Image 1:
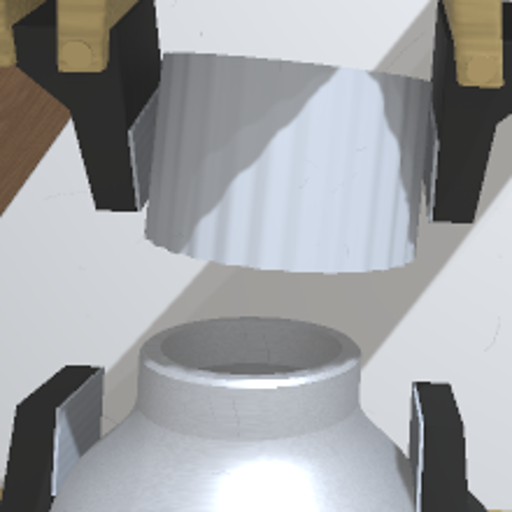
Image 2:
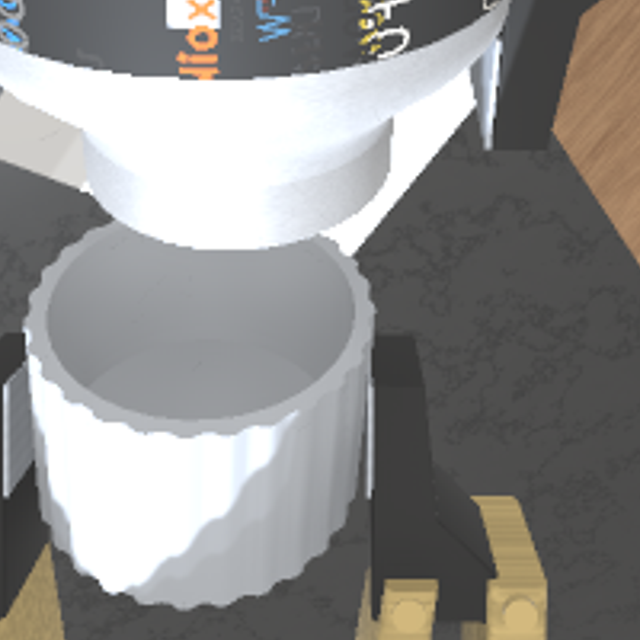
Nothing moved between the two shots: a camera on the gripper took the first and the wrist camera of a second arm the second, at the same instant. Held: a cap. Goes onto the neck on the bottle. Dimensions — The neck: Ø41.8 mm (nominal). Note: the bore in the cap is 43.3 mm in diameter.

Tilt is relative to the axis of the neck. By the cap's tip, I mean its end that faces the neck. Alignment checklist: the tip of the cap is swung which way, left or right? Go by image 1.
left
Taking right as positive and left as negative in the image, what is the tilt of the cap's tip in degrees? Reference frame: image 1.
-3°
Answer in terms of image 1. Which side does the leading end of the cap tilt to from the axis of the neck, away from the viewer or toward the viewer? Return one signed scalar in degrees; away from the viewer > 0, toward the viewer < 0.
1
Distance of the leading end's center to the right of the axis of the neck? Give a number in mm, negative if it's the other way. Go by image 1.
4.5
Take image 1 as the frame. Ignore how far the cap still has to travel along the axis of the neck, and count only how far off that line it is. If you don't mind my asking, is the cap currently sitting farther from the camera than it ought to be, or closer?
closer
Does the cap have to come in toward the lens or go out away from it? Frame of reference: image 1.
out
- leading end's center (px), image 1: (282, 241)
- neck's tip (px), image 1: (252, 344)
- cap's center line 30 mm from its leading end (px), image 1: (299, 80)
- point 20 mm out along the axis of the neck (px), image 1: (258, 240)
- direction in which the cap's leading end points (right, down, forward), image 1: [-0.10, 0.99, 0.00]
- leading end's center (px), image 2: (204, 302)
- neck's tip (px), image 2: (241, 157)
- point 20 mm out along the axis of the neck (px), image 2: (244, 271)
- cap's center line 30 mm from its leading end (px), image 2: (201, 452)
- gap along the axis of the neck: 20.9 mm
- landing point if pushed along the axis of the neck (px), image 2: (197, 181)
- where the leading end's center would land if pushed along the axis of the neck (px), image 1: (276, 355)
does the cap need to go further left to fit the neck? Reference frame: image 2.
no
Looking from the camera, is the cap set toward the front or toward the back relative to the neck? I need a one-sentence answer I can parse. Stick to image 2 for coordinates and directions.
It is set toward the front.
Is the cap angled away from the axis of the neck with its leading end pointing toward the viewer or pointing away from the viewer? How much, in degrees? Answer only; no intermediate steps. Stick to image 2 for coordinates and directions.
0°
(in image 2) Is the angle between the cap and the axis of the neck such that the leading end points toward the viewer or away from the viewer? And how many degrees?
0°
